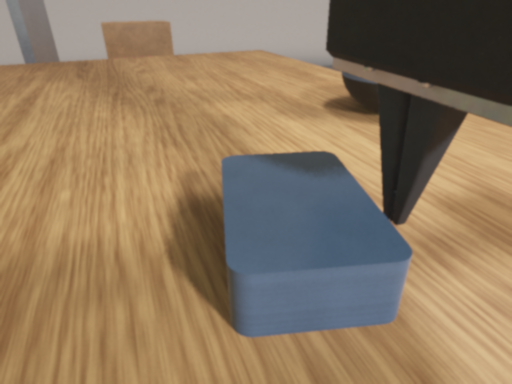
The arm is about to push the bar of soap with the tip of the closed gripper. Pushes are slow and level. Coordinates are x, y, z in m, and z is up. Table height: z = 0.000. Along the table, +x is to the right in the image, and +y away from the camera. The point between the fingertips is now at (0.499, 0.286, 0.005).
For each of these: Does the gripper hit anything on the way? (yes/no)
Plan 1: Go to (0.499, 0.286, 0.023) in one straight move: no
